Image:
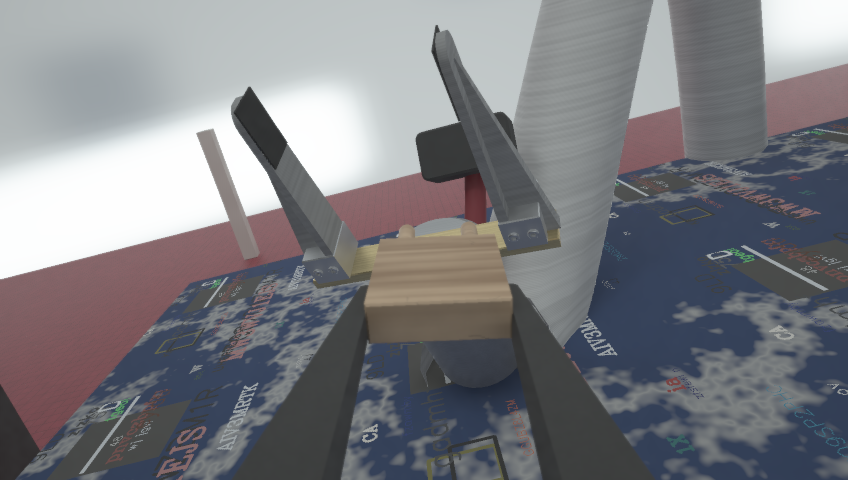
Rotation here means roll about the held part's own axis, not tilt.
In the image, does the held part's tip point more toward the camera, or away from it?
Away
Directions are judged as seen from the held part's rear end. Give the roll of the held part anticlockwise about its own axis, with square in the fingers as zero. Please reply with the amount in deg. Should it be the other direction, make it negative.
2.1
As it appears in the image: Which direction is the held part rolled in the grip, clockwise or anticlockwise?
Anticlockwise
